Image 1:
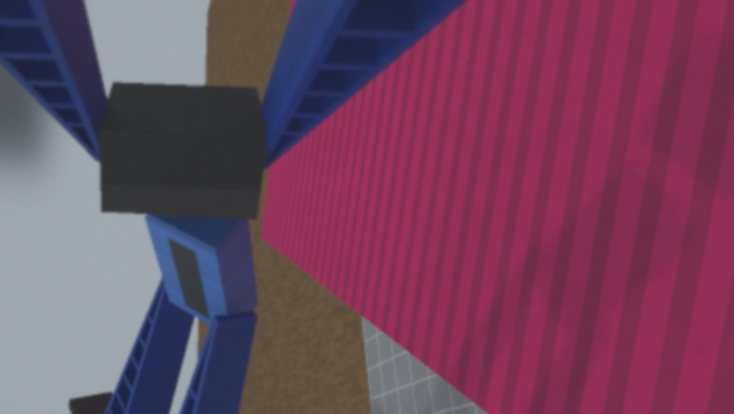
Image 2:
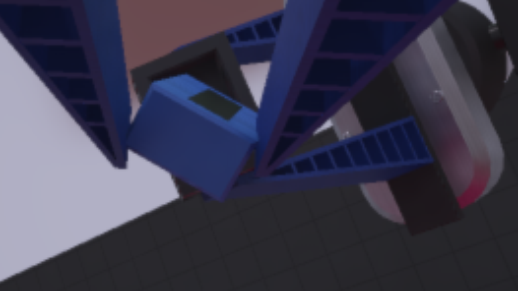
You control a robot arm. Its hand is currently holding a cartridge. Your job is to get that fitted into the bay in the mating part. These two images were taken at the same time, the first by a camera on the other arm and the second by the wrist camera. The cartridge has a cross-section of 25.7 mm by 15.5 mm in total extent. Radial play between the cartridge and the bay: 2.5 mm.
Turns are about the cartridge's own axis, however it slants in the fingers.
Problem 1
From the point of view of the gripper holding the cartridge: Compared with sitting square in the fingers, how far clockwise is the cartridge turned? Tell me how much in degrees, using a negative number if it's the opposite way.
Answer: +25.2
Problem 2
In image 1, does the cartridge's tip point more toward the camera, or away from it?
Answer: toward
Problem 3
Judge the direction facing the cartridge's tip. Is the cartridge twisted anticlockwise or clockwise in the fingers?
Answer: anticlockwise
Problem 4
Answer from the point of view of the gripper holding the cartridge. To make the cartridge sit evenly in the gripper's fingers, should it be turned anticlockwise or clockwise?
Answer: anticlockwise
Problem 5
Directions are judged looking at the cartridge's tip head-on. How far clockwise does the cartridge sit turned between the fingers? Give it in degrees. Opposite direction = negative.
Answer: -25.2
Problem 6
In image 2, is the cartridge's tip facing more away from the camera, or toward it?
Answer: away
